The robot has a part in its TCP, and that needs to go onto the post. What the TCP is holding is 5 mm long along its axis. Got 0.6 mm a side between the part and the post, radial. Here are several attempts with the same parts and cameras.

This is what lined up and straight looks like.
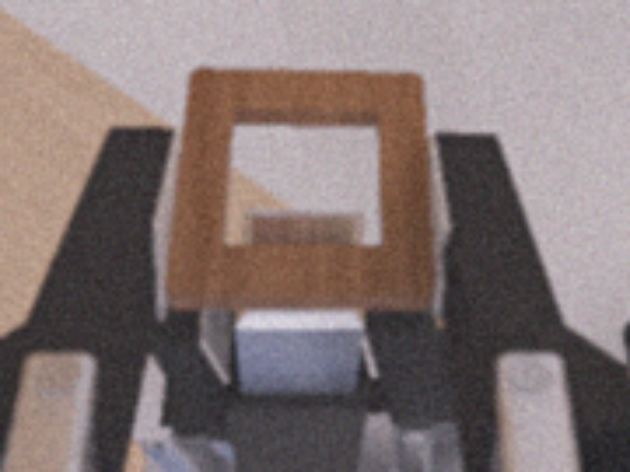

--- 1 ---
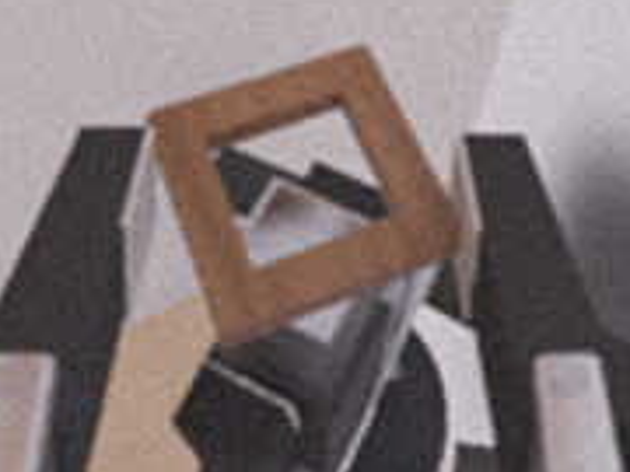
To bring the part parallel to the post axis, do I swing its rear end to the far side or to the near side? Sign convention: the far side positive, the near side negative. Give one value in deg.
0
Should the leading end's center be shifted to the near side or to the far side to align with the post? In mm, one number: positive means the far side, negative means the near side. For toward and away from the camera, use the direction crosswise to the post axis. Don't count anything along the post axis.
-3
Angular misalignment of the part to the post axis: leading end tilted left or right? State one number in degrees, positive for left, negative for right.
0
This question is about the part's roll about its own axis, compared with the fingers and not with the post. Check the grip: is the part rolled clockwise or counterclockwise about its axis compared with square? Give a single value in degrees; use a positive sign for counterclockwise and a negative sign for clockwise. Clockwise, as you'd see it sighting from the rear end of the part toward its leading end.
23
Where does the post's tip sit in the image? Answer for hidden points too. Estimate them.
x=300, y=251
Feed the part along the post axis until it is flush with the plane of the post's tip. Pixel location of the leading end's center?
x=299, y=232
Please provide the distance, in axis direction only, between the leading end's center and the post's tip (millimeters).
13 mm

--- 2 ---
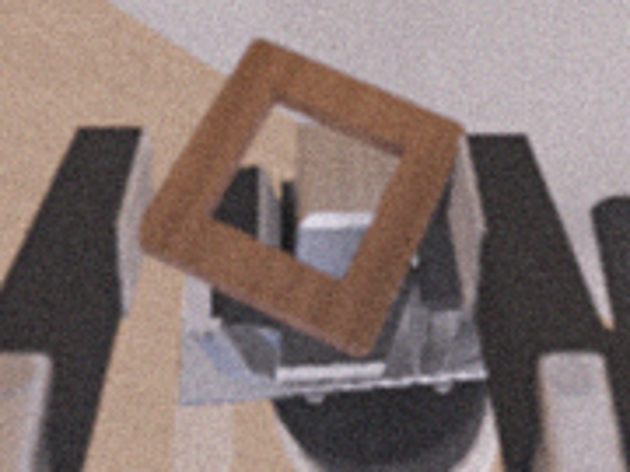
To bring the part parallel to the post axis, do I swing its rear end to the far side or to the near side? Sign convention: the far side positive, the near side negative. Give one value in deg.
0
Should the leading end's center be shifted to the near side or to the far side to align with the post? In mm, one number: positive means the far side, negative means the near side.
17
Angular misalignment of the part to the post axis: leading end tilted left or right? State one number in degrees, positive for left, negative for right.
-2
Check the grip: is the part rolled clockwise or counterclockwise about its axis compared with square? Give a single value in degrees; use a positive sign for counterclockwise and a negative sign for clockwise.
-25
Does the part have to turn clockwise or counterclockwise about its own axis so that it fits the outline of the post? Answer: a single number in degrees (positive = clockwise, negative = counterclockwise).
-29
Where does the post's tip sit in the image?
x=356, y=167
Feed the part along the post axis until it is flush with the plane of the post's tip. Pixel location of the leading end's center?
x=300, y=257
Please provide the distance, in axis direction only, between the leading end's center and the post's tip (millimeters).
27 mm

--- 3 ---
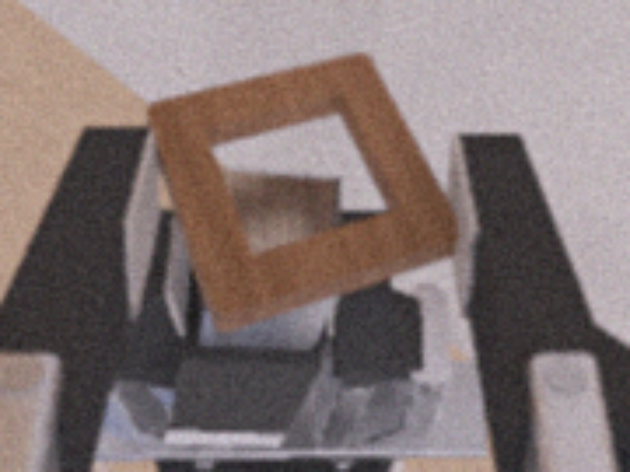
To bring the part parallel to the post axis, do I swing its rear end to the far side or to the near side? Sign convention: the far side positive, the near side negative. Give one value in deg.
-8
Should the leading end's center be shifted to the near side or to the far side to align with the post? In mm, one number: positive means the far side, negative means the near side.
3
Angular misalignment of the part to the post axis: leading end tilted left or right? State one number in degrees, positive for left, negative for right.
-7
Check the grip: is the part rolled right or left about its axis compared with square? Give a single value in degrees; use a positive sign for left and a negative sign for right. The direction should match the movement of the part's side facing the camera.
-22
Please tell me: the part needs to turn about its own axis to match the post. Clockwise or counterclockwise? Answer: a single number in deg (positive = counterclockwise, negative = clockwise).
-21
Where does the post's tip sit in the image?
x=281, y=223
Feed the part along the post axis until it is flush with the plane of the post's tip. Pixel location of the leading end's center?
x=280, y=239
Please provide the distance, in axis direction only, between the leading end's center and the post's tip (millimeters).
19 mm

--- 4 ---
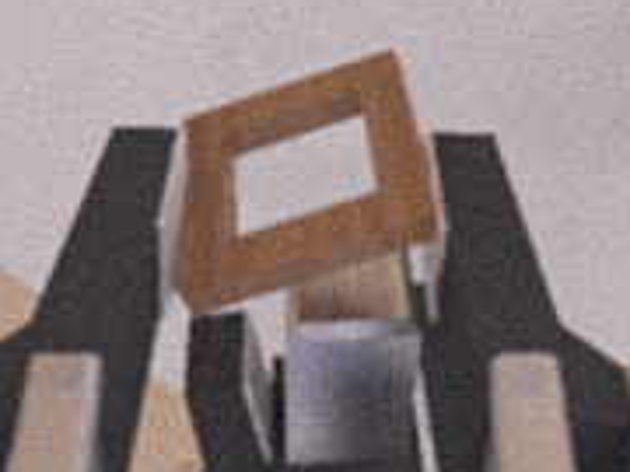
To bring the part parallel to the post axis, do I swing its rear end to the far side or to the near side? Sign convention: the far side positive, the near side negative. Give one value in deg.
1
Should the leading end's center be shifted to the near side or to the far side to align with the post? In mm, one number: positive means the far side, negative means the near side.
1
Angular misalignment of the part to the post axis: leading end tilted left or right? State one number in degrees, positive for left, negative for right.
-20
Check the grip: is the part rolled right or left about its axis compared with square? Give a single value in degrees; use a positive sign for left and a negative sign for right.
-6
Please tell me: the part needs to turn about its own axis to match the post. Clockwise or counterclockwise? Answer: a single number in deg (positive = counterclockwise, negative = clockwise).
-2
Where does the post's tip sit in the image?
x=349, y=277
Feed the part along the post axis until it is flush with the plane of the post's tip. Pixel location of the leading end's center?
x=306, y=284
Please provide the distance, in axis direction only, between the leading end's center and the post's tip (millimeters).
21 mm

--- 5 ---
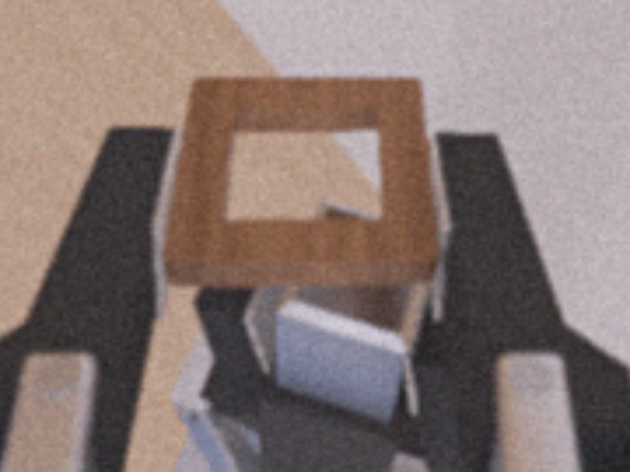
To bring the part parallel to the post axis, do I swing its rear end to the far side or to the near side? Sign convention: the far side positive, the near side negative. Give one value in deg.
-13
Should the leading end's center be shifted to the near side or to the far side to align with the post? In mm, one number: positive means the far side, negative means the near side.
-4
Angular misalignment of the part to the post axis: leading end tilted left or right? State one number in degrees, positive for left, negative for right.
-3
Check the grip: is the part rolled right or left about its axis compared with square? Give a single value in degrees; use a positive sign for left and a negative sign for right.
0
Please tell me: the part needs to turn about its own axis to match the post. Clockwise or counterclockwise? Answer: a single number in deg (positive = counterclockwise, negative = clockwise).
-18
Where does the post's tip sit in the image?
x=362, y=267
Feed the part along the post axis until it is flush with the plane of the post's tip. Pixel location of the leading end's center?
x=302, y=239
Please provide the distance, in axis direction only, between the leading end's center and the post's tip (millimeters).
17 mm

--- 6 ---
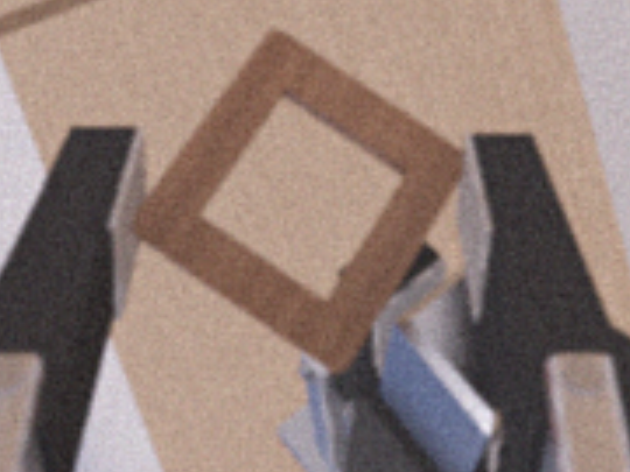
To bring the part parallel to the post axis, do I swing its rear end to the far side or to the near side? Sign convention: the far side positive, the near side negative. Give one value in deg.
17
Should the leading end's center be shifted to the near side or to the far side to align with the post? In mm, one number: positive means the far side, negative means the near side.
-10
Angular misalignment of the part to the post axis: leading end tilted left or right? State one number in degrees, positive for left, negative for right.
8
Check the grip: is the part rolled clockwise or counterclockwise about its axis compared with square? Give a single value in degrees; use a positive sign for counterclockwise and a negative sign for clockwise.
-32
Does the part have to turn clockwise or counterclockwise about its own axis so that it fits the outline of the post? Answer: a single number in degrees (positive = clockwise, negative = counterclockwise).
20
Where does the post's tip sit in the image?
x=493, y=328
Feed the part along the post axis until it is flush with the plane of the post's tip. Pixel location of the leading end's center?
x=302, y=224
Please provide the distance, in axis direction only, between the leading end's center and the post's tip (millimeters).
9 mm

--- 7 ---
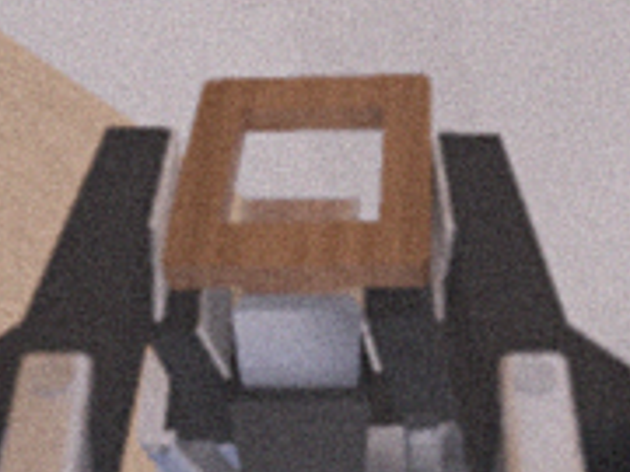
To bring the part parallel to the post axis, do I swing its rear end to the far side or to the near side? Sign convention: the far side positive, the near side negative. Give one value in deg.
-11
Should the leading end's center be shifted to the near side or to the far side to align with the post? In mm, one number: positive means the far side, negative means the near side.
2
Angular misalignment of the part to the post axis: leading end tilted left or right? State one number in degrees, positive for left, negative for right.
-6
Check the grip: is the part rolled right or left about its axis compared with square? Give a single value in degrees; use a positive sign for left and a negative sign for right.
4
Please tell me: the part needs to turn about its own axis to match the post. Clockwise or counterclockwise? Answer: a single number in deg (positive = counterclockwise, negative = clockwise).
3
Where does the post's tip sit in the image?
x=299, y=246
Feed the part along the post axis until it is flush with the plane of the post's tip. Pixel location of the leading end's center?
x=310, y=258
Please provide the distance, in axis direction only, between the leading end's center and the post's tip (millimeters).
22 mm
